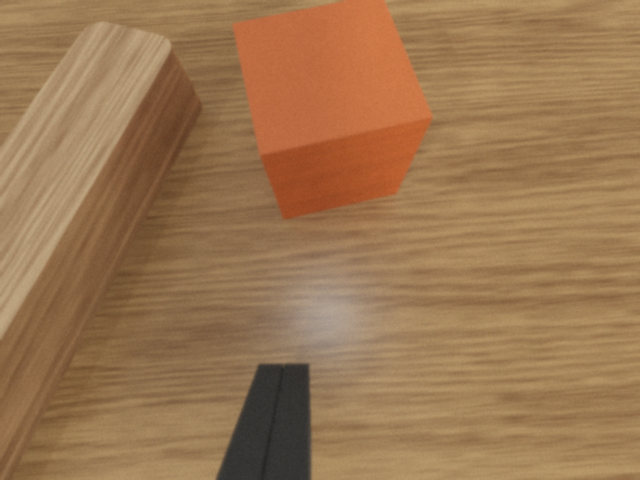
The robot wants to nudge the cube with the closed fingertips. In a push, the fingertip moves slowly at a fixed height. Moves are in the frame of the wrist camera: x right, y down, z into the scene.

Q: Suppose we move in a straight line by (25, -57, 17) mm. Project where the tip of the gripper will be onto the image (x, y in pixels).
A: (379, 167)

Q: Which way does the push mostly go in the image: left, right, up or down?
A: up

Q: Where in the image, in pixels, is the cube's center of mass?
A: (326, 121)

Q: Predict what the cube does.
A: It slides, and turns counterclockwise by about 25° (seen from above).

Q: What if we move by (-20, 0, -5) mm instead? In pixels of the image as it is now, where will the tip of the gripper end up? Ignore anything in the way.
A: (190, 407)
